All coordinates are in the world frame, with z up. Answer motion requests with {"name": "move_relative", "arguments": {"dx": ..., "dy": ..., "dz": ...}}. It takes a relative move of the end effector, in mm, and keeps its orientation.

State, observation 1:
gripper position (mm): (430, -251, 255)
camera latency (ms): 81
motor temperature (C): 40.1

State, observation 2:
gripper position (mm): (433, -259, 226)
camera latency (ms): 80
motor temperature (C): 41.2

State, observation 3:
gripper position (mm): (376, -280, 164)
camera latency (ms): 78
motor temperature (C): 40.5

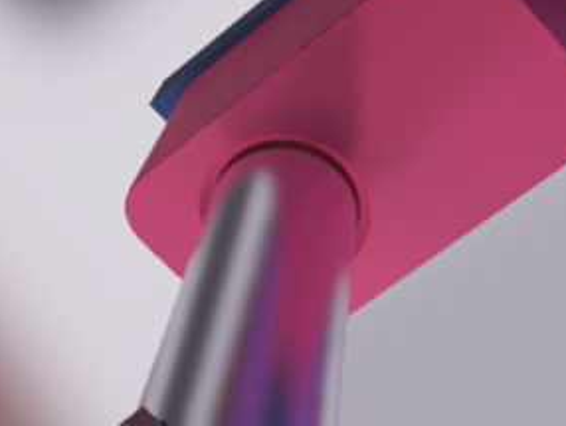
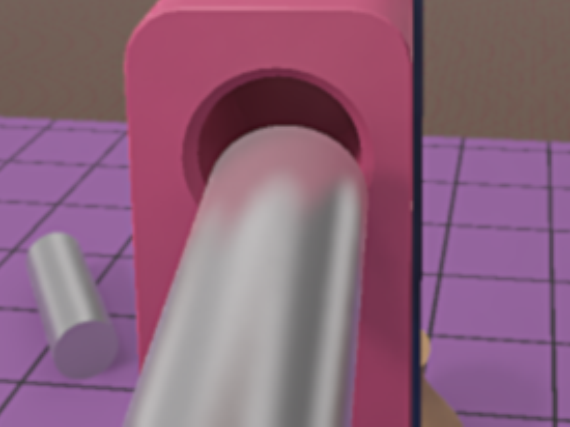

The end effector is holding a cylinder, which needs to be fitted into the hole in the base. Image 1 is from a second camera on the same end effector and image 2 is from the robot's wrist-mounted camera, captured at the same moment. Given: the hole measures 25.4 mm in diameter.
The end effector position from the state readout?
(376, -280, 164)
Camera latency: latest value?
78 ms
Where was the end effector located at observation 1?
(430, -251, 255)
